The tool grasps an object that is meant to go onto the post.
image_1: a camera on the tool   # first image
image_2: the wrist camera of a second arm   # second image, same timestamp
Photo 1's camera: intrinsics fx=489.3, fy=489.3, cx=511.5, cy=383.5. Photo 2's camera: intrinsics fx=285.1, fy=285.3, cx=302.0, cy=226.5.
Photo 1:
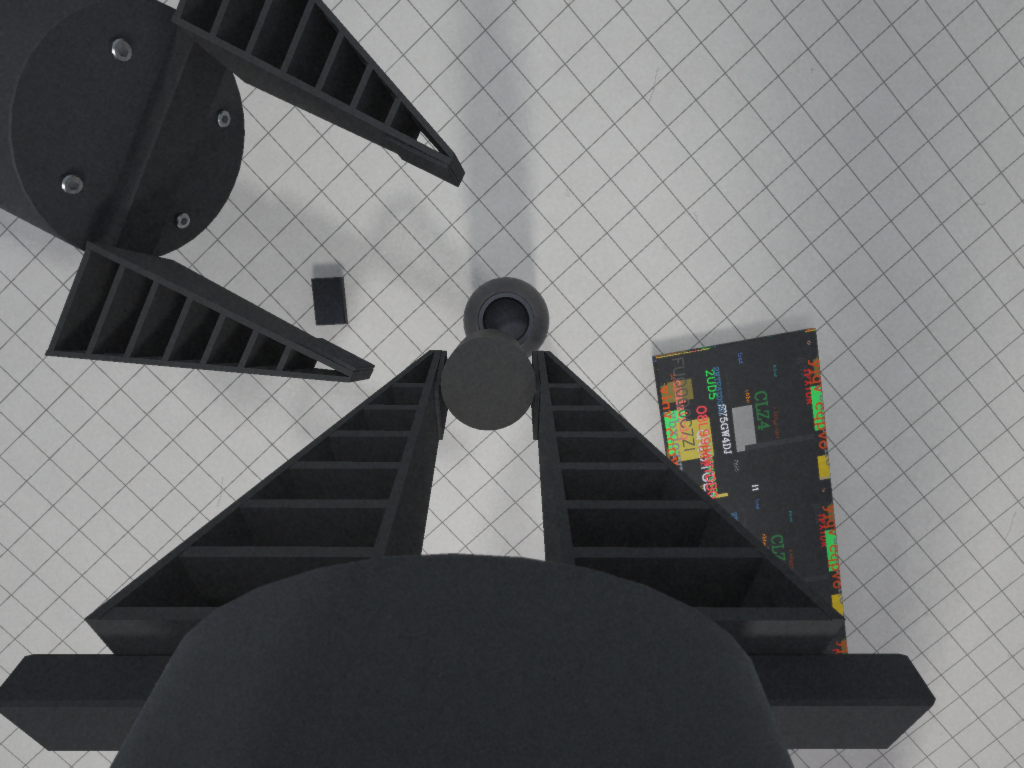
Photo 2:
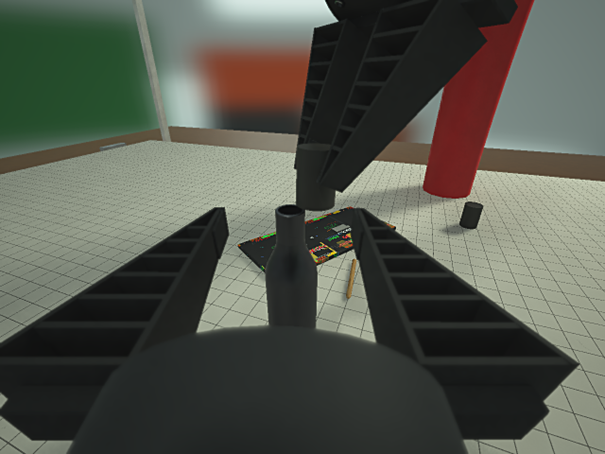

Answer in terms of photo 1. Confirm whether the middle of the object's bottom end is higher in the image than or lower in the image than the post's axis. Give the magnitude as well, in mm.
13 mm lower
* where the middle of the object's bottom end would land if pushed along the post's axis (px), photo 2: (314, 208)
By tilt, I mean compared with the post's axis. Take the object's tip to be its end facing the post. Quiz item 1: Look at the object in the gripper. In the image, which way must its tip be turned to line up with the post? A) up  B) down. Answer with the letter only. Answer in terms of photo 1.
B
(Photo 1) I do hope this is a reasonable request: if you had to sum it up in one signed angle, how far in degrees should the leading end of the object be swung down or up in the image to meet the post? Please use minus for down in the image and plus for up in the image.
-2.7°
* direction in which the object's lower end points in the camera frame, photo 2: [-0.03, 0.91, 0.42]
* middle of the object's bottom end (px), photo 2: (315, 204)
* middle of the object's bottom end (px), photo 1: (489, 366)
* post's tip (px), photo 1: (505, 320)
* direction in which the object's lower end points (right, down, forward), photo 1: [-0.04, -0.17, 0.98]
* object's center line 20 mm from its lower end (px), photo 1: (488, 377)
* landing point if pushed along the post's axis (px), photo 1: (489, 365)
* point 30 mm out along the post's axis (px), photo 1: (505, 320)
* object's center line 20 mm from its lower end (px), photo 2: (316, 167)
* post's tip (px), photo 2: (290, 209)
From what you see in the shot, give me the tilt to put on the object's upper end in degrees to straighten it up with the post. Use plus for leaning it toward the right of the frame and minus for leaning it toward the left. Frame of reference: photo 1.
-1.6°
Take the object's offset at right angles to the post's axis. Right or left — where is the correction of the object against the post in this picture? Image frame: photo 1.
Right
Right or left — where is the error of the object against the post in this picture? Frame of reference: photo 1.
Left
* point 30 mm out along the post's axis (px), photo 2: (288, 154)
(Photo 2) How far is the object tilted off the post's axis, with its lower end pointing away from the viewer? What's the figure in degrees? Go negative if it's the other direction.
-2.7
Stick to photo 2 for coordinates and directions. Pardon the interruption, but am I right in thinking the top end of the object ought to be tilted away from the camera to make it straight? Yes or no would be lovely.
No
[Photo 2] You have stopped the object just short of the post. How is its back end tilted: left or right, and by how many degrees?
Right, 1.7°
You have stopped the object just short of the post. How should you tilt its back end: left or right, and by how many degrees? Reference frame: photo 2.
Left, 1.7°
